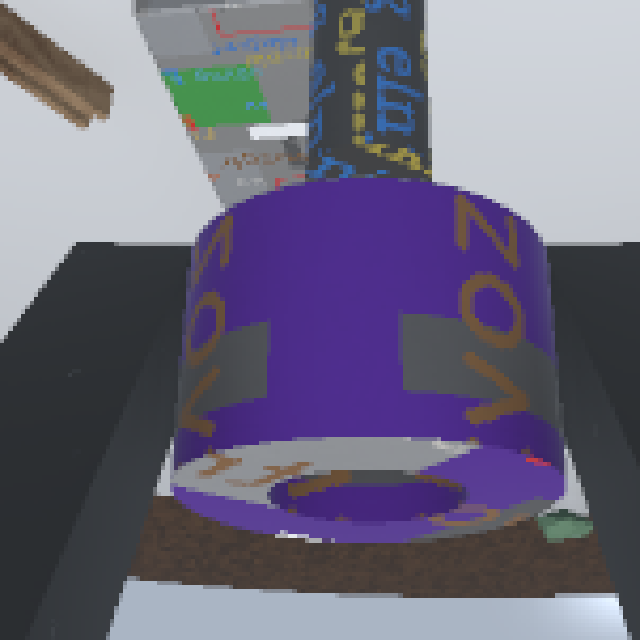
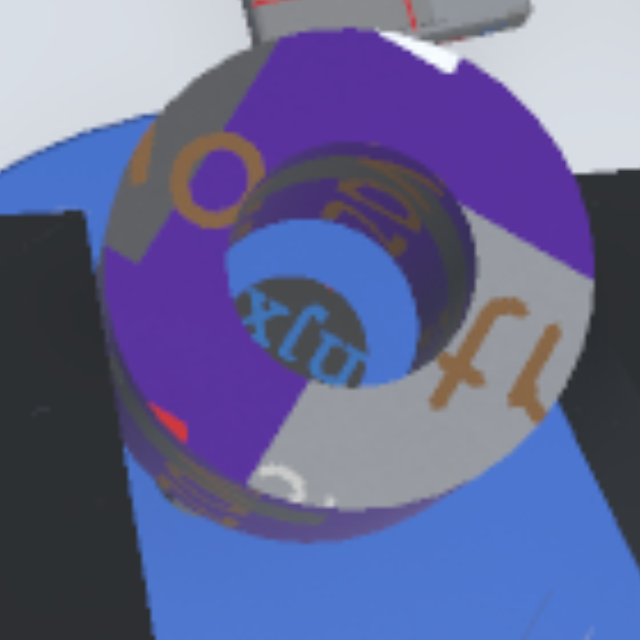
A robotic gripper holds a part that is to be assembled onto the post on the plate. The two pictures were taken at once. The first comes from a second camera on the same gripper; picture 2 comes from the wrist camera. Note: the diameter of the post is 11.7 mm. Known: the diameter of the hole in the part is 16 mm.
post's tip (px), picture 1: (369, 178)
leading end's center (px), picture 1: (368, 270)
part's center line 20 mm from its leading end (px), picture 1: (368, 488)
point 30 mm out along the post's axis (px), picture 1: (368, 492)
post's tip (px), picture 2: (290, 351)
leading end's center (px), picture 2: (307, 326)
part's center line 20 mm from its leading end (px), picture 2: (350, 266)
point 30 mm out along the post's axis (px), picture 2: (351, 265)
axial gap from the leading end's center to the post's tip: 9.6 mm
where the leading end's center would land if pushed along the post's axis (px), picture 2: (290, 351)
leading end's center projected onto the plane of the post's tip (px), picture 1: (369, 178)

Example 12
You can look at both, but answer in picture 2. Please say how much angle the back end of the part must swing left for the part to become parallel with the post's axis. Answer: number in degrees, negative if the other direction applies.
0
